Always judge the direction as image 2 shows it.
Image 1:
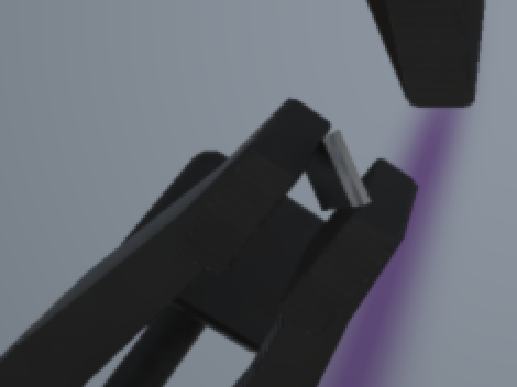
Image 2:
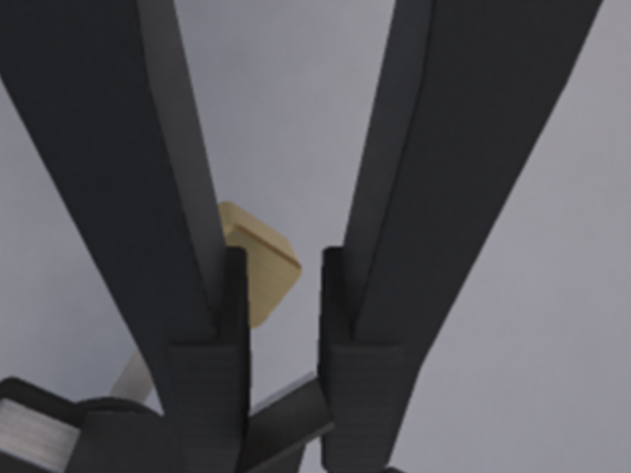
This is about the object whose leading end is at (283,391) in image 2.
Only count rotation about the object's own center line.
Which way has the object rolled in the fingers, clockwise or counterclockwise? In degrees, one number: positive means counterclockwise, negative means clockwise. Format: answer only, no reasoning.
31.2

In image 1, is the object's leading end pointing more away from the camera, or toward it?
Toward

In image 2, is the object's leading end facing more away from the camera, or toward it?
Away
